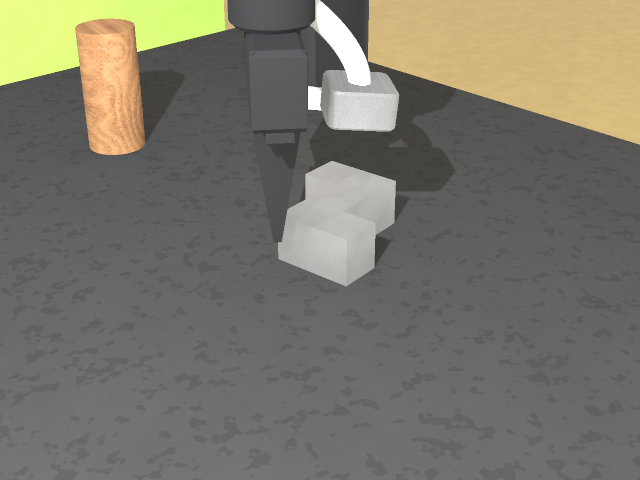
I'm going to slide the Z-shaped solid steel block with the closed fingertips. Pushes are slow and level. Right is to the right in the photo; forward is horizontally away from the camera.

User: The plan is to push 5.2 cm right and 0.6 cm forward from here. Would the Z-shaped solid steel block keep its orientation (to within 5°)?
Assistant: No
